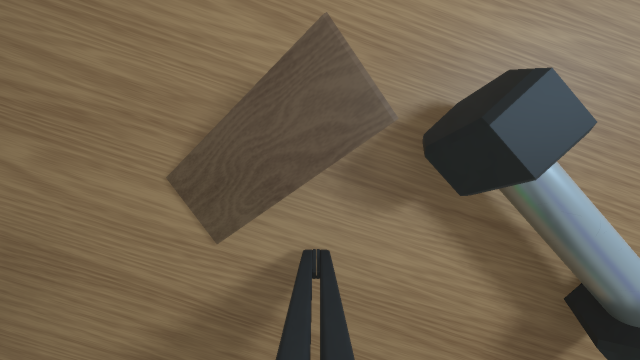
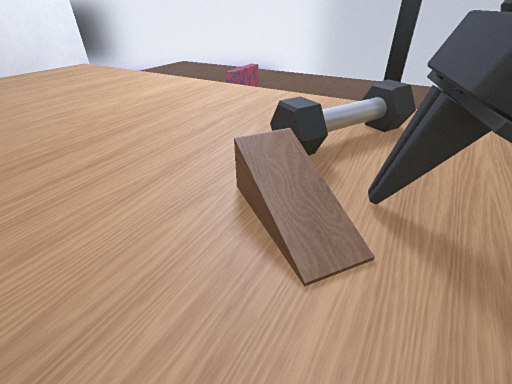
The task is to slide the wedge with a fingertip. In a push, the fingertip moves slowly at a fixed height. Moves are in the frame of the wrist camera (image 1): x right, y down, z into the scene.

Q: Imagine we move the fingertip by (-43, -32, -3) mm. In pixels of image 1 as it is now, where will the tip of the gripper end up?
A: (239, 196)

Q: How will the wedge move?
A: It slides, and turns clockwise by about 15° (seen from above).
